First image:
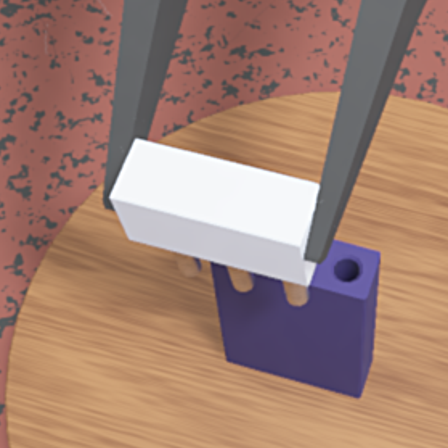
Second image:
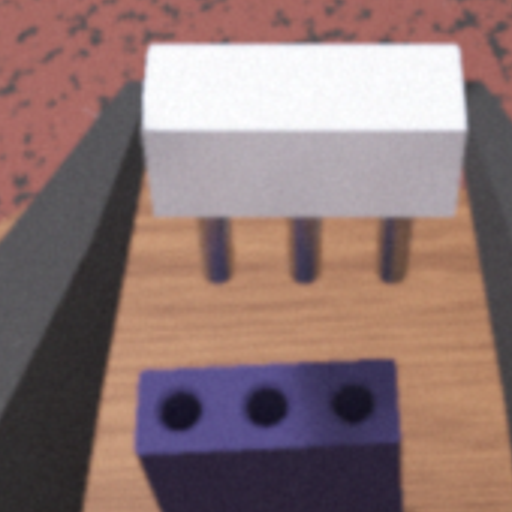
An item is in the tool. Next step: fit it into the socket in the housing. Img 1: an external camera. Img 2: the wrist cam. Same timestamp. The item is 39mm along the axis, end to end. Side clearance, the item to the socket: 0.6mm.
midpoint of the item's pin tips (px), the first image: (243, 281)
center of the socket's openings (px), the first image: (294, 254)
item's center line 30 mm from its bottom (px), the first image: (222, 213)
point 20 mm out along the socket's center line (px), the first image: (292, 208)
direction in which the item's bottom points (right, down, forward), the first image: [0.06, 0.43, 0.90]
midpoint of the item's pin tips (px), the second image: (305, 270)
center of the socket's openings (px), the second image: (267, 405)
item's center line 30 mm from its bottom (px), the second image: (304, 133)
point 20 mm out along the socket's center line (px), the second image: (252, 338)
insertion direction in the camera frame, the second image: [0.06, 0.62, 0.79]
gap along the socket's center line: 10.8 mm
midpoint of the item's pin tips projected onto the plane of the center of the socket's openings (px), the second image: (310, 307)
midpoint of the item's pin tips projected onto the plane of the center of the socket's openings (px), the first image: (246, 304)
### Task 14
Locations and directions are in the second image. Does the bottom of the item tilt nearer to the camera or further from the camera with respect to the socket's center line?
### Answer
nearer
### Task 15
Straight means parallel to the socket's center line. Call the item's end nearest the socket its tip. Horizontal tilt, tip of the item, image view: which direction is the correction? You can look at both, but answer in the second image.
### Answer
Right
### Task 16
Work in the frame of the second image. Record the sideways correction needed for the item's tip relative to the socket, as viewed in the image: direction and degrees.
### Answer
Right, 4.2°
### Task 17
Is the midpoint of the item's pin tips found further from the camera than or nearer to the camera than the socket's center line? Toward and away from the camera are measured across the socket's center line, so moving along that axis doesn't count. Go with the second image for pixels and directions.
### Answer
further
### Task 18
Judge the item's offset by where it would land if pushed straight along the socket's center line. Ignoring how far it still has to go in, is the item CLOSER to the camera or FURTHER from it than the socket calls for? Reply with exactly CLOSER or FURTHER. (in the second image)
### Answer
FURTHER
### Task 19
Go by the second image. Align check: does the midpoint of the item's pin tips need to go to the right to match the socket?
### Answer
no
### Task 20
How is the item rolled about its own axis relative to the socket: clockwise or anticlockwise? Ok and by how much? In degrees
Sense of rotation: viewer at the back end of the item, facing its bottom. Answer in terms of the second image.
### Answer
clockwise, 1.2°
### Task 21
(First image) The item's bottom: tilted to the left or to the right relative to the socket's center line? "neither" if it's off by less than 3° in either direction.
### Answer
right
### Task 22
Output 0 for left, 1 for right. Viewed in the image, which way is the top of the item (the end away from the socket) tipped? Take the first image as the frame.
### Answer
0
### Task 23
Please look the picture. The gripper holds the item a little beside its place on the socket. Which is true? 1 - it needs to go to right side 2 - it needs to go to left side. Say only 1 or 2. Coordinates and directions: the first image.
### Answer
1
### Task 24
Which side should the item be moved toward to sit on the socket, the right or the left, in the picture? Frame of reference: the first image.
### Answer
right
